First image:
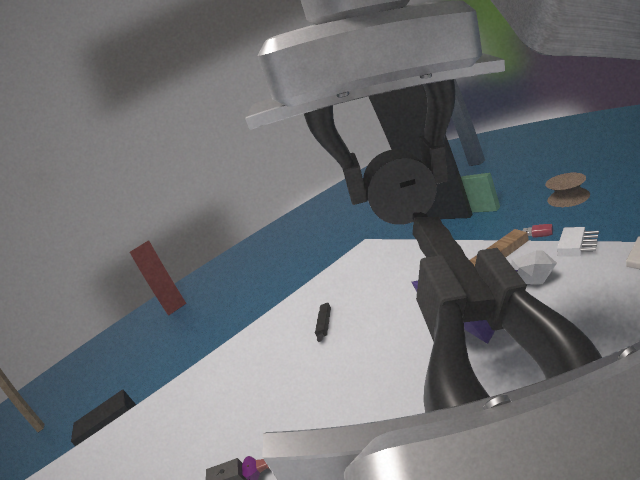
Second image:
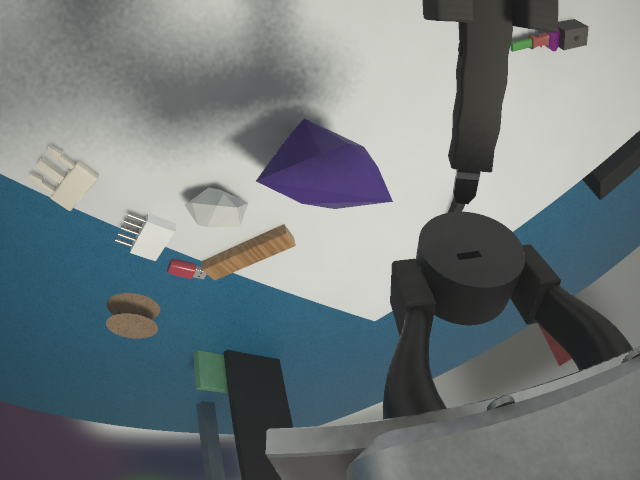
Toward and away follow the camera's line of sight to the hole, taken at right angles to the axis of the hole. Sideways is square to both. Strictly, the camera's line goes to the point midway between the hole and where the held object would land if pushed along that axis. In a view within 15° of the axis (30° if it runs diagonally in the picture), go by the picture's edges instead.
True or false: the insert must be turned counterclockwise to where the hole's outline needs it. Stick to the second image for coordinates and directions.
True
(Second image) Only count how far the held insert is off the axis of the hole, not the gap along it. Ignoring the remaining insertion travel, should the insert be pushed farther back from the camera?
No.
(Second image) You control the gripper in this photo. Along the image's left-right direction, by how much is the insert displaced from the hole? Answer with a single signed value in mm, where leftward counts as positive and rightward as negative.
+5.6 mm
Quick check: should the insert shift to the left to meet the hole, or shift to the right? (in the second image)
It should shift to the right.
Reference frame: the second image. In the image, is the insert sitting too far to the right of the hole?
No
